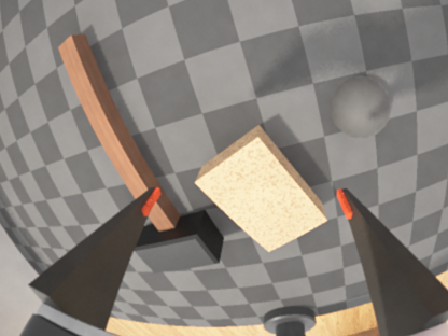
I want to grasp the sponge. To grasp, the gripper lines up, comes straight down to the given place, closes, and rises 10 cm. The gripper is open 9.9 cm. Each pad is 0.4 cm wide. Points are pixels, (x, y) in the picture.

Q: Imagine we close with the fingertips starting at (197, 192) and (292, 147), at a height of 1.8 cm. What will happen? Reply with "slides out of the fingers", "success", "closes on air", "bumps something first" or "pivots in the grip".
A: success
